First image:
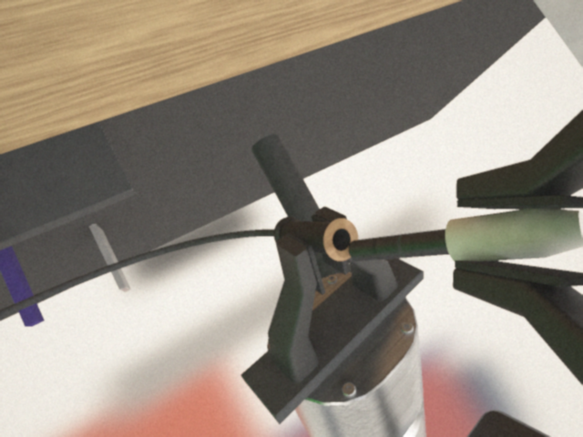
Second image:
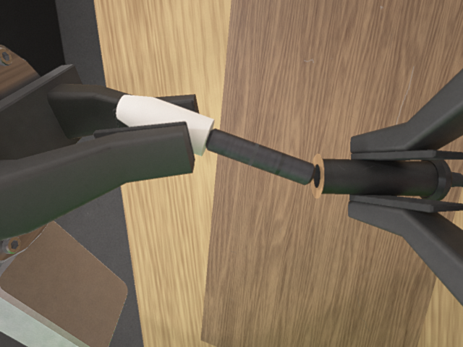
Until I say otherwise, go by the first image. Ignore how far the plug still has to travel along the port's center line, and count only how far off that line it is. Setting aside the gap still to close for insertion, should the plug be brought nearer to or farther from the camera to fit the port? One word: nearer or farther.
nearer
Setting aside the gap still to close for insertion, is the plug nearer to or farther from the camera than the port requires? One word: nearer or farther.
farther
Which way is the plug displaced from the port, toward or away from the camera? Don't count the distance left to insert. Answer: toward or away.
away
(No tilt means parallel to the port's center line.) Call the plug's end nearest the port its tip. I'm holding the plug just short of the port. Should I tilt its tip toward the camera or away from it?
Away from the camera.
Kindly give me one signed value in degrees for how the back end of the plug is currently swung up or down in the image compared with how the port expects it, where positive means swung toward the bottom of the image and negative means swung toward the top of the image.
-11°
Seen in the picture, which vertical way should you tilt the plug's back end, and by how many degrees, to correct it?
Down, 11°
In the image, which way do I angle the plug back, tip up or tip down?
Tip up
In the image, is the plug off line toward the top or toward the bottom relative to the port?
Toward the bottom
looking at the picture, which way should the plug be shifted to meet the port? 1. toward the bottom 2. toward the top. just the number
2
